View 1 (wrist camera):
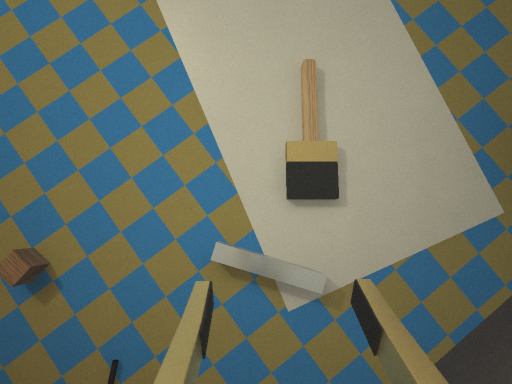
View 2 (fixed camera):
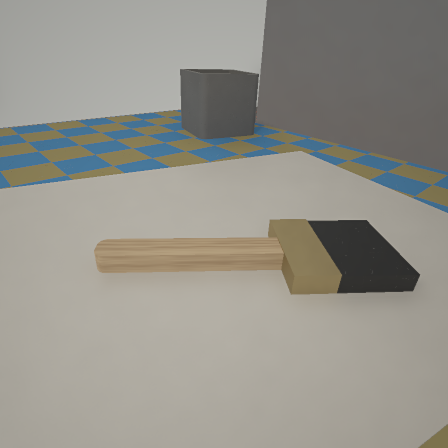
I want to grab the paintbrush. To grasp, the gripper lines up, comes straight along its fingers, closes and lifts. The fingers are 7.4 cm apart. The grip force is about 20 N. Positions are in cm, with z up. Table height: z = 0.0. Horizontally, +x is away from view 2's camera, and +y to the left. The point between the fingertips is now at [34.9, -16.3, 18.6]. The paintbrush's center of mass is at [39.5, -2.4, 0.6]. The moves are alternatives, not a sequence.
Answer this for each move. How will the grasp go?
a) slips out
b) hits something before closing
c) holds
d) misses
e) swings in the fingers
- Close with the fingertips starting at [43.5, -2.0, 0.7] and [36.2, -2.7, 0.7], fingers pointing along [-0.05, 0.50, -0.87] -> c
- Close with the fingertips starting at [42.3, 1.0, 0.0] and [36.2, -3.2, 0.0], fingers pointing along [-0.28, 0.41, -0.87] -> b
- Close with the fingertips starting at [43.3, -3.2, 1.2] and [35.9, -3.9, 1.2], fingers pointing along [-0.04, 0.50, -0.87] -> c
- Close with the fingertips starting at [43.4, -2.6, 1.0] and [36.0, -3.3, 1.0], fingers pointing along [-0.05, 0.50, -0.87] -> c
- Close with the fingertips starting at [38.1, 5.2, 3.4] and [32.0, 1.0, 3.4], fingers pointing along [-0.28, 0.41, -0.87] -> d
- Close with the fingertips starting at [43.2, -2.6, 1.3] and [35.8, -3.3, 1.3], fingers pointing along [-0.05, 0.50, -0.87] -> c
